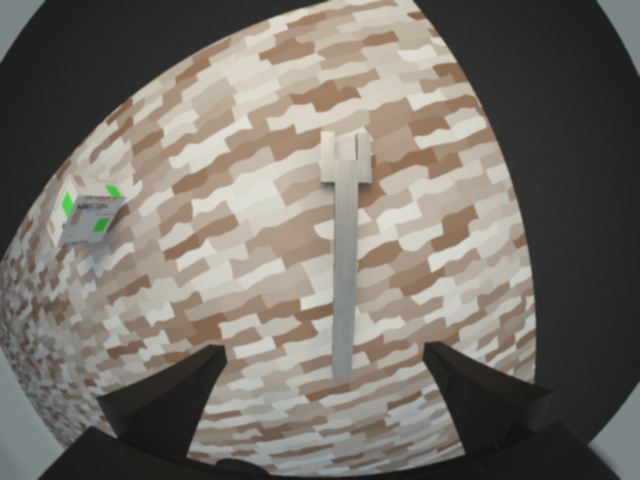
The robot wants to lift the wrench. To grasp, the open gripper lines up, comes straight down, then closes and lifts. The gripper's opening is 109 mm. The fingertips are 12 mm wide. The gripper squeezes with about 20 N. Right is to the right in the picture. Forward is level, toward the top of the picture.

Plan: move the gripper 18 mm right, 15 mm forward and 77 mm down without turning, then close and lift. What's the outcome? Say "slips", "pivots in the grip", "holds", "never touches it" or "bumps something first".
never touches it

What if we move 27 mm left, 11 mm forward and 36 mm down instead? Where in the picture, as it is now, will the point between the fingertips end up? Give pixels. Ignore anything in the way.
(283, 313)

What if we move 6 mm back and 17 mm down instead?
(323, 351)

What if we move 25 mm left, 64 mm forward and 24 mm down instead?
(281, 232)

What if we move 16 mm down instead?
(324, 343)
